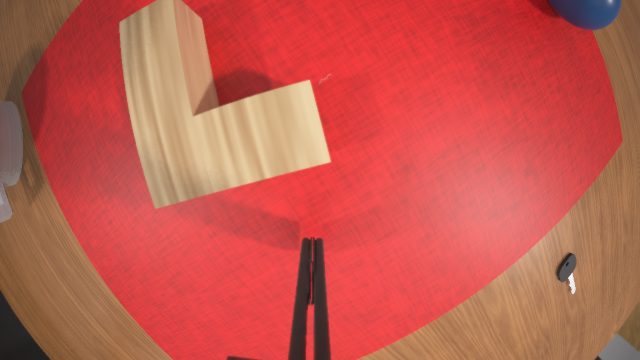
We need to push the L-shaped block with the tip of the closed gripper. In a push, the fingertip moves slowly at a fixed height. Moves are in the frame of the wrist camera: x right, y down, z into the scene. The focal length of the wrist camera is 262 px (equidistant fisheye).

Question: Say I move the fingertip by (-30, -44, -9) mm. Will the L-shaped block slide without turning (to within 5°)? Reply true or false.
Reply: true
